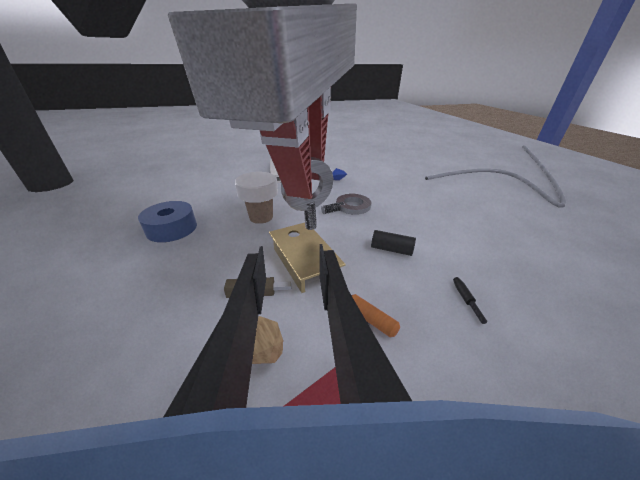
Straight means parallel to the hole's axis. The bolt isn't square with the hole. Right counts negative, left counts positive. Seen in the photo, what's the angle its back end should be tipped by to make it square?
-3°

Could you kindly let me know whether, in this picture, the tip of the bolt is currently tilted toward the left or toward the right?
The tip is tilted toward the right.

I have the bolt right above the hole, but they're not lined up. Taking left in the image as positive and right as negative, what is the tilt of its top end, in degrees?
3°

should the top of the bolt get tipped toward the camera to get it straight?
no

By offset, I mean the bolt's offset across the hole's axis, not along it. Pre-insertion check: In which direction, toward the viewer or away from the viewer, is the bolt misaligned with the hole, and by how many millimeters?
Toward the viewer, 5.6 mm

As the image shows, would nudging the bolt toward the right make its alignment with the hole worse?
Yes
